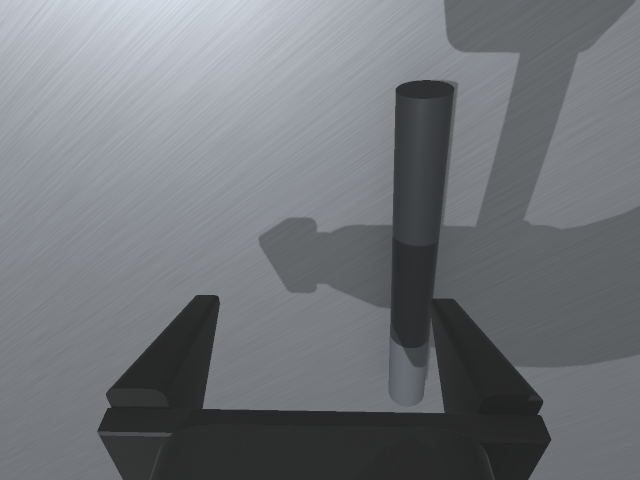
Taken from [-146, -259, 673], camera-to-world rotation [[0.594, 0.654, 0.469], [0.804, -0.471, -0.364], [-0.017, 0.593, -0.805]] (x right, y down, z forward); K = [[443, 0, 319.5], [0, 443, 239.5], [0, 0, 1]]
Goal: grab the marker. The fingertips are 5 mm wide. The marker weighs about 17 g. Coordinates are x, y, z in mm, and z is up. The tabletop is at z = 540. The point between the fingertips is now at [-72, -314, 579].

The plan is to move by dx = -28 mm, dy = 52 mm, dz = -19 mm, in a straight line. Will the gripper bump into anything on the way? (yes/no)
no
